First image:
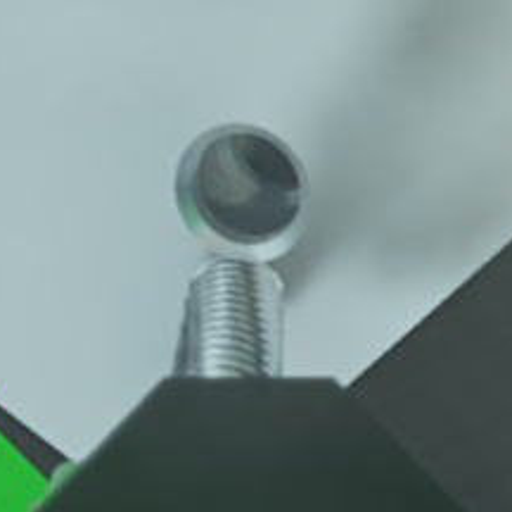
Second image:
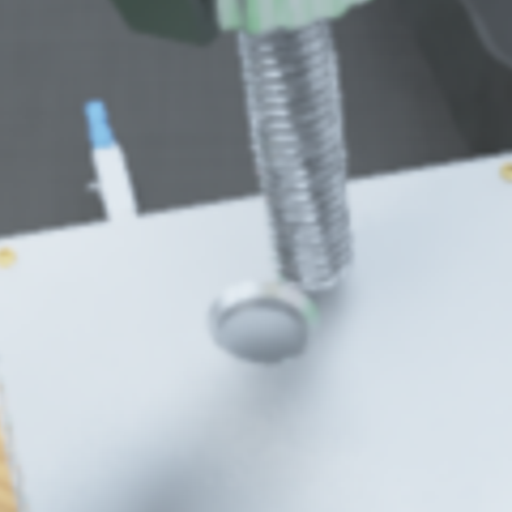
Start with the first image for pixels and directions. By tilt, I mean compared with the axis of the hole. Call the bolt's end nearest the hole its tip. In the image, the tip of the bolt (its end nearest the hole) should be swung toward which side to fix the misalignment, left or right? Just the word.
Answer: right
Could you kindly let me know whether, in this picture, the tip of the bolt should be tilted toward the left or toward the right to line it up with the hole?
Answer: The tip should be tilted toward the right.
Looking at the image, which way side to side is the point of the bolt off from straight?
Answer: Left
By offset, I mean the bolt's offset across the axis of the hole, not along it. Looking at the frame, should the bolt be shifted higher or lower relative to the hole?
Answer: Higher
